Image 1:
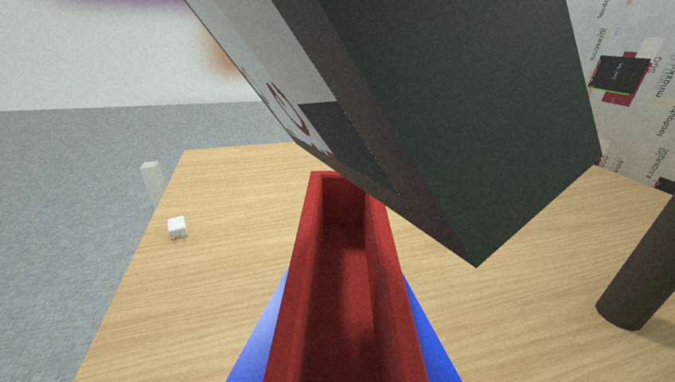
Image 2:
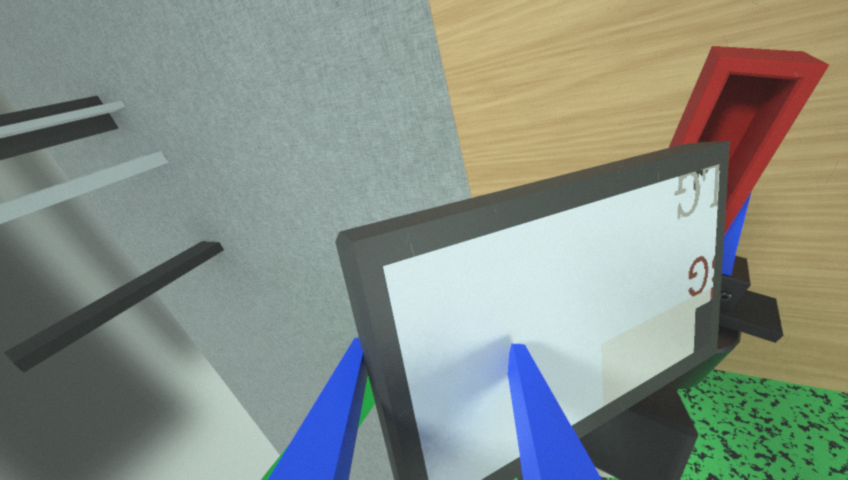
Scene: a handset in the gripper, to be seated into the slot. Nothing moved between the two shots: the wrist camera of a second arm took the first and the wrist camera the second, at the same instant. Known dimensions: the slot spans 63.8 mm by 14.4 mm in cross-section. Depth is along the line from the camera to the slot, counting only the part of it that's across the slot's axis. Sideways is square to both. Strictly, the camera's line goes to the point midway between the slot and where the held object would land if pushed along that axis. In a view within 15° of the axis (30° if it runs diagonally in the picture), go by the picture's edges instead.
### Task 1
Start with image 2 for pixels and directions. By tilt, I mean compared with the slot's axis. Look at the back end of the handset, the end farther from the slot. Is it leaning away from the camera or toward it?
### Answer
Toward it
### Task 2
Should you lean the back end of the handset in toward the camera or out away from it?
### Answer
away
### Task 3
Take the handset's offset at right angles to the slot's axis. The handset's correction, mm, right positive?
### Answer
2.4 mm
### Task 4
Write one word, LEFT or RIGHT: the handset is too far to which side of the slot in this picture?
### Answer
LEFT
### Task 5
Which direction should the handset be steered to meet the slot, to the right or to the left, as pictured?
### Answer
It should be steered to the right.
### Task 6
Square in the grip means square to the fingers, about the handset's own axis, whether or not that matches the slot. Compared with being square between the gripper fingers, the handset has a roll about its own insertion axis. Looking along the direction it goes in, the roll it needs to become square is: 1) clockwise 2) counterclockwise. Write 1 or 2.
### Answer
1
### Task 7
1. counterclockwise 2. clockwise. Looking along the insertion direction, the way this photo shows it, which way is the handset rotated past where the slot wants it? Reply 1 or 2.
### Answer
1
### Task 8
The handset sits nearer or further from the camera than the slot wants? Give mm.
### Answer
Further, 8.2 mm.
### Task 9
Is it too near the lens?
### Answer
No
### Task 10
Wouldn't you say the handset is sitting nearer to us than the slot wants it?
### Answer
No
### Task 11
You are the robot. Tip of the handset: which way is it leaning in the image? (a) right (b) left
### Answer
a
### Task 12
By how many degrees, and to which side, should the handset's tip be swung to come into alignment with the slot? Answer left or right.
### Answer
30.0 degrees, left
